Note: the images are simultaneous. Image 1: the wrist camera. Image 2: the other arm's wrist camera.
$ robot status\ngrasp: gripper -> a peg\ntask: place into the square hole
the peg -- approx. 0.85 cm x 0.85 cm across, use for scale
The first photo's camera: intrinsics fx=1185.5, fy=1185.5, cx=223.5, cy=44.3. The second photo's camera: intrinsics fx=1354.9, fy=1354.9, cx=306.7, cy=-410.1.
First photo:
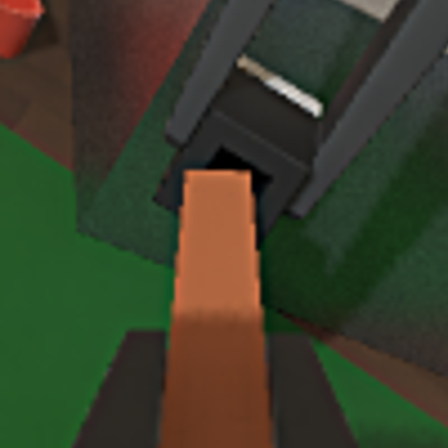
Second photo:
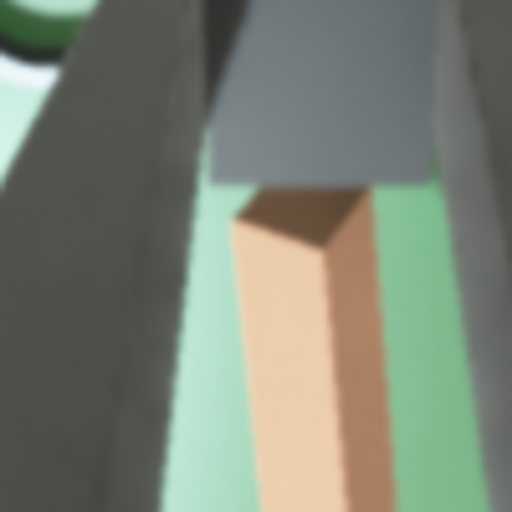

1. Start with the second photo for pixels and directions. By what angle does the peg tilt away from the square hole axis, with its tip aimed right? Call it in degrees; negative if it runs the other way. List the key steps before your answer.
Tip at x=302, y=201
20 mm back along its center line: x=321, y=400
If it were straight, that would be at x=303, y=381
The difference has a component of 18.3 px right
At about 11.6 px/mm, that's 18.3 / 11.6 = 1.6 mm
Its tail end leans asin(1.6 / 20) = 5° that way, so its tip points left
Final answer: -5
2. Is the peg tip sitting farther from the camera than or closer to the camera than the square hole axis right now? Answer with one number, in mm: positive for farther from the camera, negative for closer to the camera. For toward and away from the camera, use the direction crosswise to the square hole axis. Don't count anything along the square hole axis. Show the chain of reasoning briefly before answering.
The second photo: tip at x=302, y=201, square hole at x=318, y=112
The first photo: tip at x=217, y=201, square hole at x=230, y=186
Let g be the gap along the axis, d the offset away from the second photo's camera, and s the offset to the right in the second photo
s ≈ -1.3 mm
In the second photo it looks 6.8 mm out along the axis: 0.75 g - 0.66 d = 6.8
In the first photo it looks 2.5 mm out along the axis: 0.37 g + 0.9 d + 0.24 s = 2.5
Solving: g = 8.7 mm, d = -0.4 mm
Final answer: -0.4
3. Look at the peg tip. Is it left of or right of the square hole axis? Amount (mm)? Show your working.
Tip at x=302, y=201, square hole at x=318, y=112
Gap along the axis ≈ 8.7 mm
Pushed straight in, it lands at x=302, y=116
Its miss has a component of 16.1 px left
Scale that way ≈ 12.55 px/mm
Offset = 16.1 / 12.55 = 1.3 mm
Final answer: left, 1.3 mm
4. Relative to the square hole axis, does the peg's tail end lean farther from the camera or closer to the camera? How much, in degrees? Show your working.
Tip at x=302, y=201
20 mm back along its center line: x=321, y=400
If it were straight, that would be at x=303, y=381
The difference has a component of 20.0 px closer to the camera
At about 10.45 px/mm, that's 20.0 / 10.45 = 1.9 mm
Its tail end leans asin(1.9 / 20) = 5° that way, so its tip points farther from the camera
Final answer: closer, 5°
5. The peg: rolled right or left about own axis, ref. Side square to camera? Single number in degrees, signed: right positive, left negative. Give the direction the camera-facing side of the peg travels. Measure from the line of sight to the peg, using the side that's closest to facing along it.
-34
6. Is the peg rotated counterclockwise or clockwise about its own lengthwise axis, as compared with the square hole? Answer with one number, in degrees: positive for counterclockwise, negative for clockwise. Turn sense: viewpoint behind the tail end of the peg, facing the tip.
30
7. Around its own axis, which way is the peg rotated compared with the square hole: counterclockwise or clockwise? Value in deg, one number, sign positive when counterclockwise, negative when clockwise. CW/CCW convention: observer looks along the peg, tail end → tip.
30
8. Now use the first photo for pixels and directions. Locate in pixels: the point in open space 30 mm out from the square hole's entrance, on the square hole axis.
x=202, y=277
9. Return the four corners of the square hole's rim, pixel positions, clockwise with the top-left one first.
x=220, y=144, x=273, y=178, x=240, y=226, x=188, y=194
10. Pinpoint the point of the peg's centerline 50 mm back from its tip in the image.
x=215, y=381
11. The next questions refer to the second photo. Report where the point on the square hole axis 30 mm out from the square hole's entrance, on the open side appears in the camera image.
x=317, y=388
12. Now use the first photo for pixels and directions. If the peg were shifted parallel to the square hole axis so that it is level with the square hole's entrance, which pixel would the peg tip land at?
x=224, y=178
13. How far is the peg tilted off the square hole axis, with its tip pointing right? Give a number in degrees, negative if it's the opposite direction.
-6
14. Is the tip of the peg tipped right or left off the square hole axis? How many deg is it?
left, 6°
